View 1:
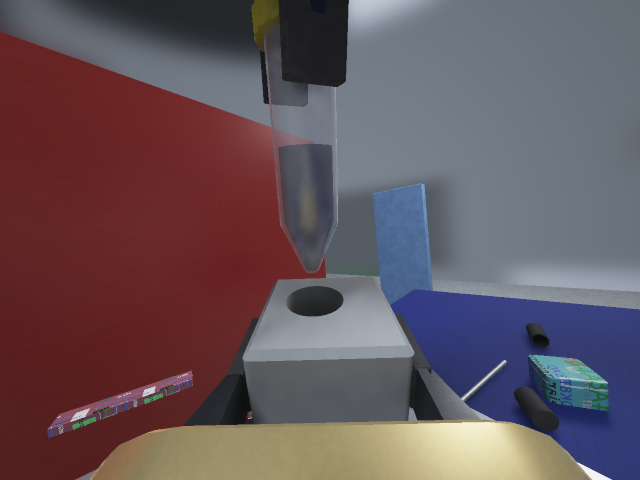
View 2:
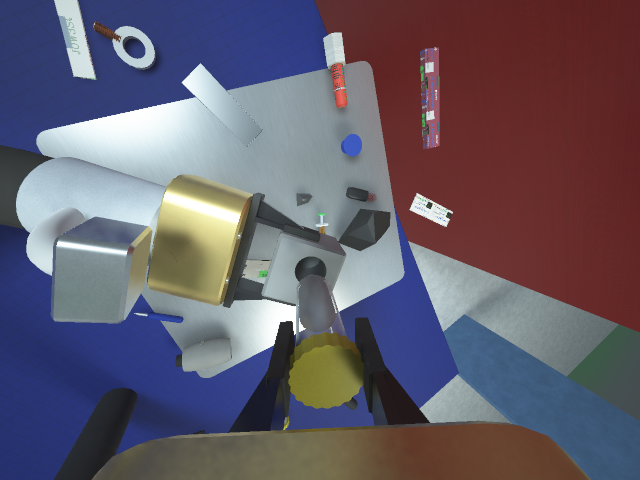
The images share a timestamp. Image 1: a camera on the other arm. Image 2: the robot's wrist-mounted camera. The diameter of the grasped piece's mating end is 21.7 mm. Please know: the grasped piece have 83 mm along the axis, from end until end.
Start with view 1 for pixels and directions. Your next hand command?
It's lined up and straight, so guide it straight in.
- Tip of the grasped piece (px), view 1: (311, 270)
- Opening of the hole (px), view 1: (314, 299)
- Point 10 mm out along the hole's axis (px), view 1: (313, 277)
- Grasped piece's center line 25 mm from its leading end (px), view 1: (308, 207)
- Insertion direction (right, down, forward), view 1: [0.04, 0.96, 0.27]
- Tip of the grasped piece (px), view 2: (311, 278)
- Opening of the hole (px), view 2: (310, 271)
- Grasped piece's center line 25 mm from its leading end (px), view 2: (314, 295)
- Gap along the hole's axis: 13.3 mm
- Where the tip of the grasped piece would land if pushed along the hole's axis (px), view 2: (310, 270)
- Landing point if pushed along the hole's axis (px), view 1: (313, 300)

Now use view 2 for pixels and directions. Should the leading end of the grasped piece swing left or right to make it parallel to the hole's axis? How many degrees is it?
0 deg
